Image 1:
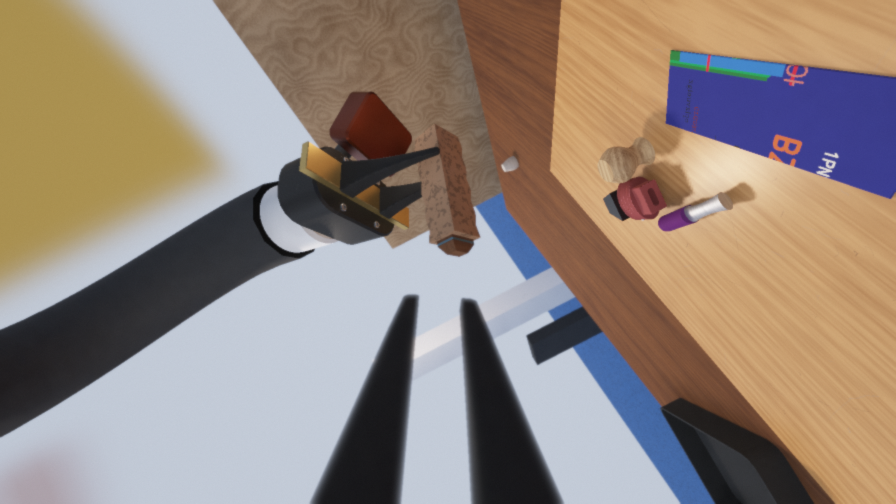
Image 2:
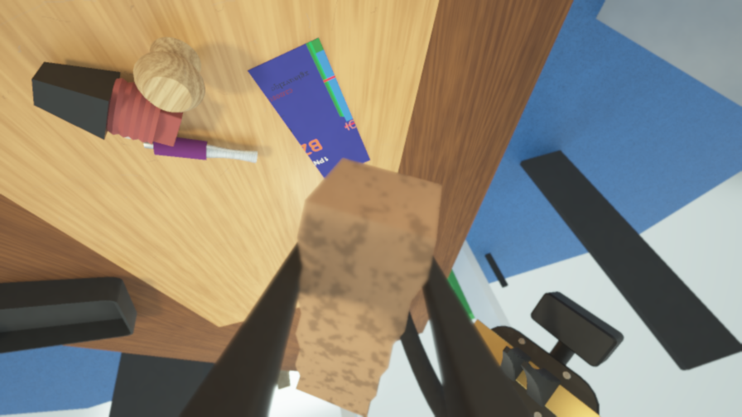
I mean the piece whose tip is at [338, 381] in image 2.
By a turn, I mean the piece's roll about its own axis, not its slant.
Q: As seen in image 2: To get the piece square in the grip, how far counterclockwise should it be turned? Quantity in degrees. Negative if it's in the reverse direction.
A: 16
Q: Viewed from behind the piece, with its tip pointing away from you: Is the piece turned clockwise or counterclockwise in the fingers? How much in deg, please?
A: 16° clockwise
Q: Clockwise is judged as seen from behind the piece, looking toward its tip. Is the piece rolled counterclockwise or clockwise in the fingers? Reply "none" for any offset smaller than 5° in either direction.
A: clockwise
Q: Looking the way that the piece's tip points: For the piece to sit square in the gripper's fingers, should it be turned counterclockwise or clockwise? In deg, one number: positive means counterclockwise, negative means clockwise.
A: 16
